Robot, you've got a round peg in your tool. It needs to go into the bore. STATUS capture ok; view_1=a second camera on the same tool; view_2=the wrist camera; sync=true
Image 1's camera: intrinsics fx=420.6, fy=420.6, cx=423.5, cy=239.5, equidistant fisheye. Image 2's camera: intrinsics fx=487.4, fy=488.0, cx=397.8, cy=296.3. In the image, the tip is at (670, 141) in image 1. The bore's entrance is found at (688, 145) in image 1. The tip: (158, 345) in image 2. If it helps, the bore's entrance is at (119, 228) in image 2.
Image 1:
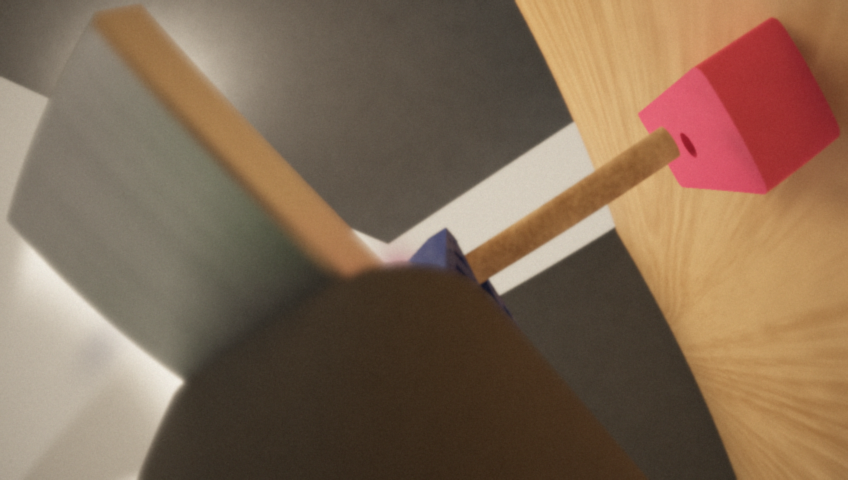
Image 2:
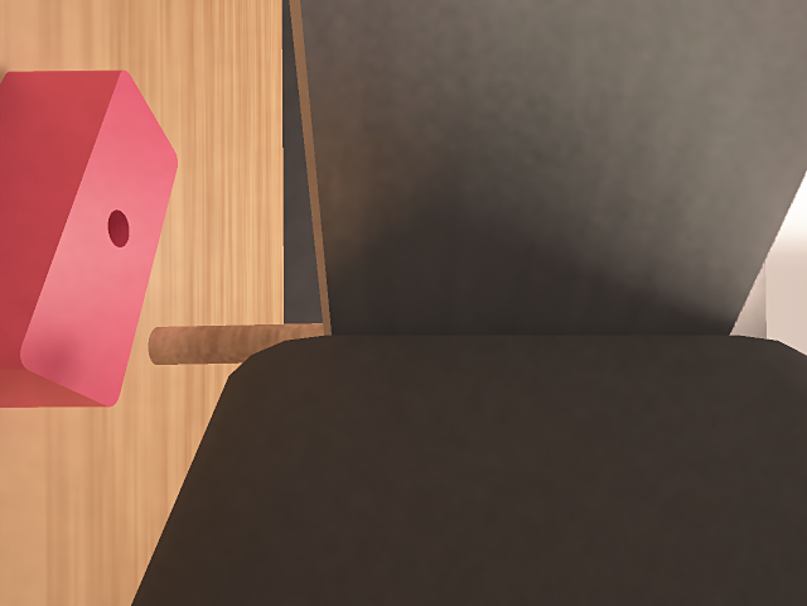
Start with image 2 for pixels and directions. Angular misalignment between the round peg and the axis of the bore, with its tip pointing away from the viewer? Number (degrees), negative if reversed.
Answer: 0
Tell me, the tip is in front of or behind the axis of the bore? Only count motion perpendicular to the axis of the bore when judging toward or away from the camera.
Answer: In front
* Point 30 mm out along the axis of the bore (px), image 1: (587, 210)
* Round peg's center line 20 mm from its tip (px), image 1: (584, 198)
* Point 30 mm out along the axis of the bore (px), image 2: (281, 227)
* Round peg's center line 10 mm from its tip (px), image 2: (215, 344)
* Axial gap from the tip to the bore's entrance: 9.8 mm
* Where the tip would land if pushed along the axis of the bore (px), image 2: (101, 346)
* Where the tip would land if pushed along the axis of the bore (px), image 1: (708, 116)
